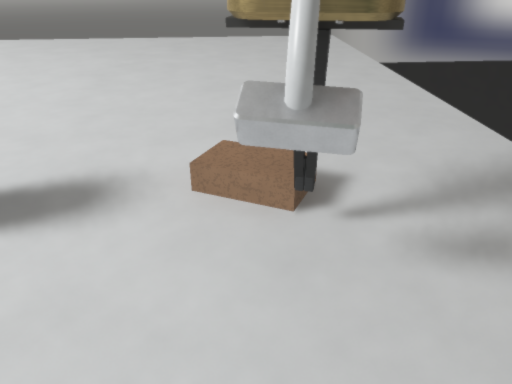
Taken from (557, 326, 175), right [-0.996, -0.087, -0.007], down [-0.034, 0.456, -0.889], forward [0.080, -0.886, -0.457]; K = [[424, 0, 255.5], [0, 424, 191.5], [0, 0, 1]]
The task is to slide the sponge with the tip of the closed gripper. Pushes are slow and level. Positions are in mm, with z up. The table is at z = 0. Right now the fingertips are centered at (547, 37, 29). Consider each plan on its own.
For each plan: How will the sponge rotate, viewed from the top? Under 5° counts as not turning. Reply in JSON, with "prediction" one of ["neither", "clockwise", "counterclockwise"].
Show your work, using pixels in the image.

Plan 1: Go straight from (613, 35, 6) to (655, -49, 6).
Center of mass: (254, 172)
Path: (219, 211) to (190, 167)
Looking along the push, its line passes 48 mm left of the center of mass.
Pushing on the left turns it clockwise.
Answer: {"prediction": "clockwise"}

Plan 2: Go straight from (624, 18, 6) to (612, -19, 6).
Center of mass: (254, 172)
Path: (209, 200) to (230, 181)
Looking along the push, its line passes 19 mm left of the center of mass.
Pushing on the left turns it clockwise.
Answer: {"prediction": "clockwise"}
